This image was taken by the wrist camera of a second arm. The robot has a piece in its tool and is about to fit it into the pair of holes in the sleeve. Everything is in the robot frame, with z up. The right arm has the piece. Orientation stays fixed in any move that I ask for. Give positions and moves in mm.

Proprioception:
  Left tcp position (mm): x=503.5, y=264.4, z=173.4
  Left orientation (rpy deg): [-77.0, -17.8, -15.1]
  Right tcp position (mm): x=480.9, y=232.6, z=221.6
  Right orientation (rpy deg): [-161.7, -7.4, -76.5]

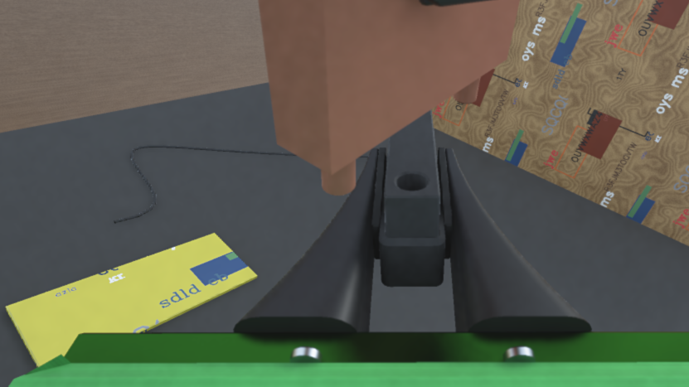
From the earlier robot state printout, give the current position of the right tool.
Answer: x=480.9, y=232.6, z=221.6
